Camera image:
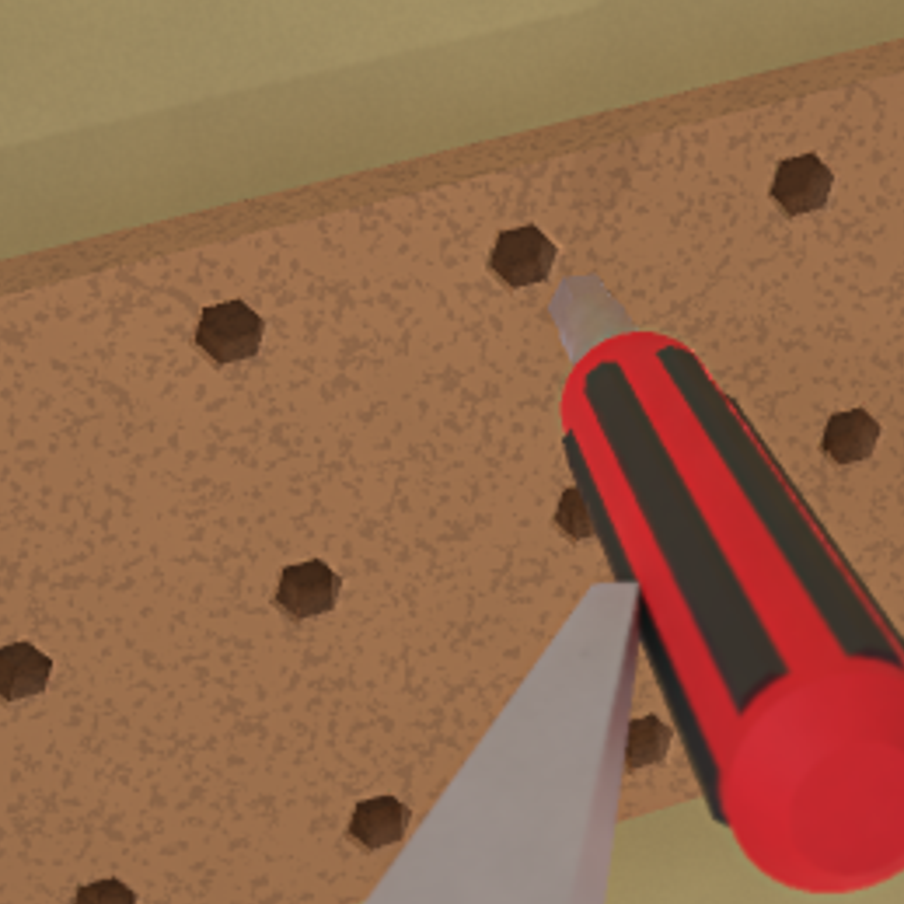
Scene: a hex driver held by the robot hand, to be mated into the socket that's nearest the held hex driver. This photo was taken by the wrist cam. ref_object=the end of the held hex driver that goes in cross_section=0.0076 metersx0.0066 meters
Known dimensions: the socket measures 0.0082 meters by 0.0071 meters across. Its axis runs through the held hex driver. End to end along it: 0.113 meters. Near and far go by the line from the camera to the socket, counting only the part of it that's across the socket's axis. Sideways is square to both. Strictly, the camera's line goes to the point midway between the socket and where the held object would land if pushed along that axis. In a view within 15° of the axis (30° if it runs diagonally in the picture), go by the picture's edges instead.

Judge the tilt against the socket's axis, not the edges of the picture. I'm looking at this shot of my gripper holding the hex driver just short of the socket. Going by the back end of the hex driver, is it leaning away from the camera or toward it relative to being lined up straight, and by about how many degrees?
Toward the camera, 3°
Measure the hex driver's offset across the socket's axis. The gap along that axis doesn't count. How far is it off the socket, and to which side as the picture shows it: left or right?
3.6 mm to the right
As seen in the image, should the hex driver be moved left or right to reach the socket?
Left
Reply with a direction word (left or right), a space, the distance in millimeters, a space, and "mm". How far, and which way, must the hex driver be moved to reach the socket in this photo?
left 3.6 mm
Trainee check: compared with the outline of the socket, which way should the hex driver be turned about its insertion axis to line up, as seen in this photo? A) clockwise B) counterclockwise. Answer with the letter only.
B
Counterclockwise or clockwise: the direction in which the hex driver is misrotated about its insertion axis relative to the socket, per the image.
clockwise
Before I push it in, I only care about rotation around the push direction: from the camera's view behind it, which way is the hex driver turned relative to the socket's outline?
Clockwise
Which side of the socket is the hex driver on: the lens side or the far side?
the far side
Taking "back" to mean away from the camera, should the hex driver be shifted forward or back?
forward
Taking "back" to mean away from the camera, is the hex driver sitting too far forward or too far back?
too far back
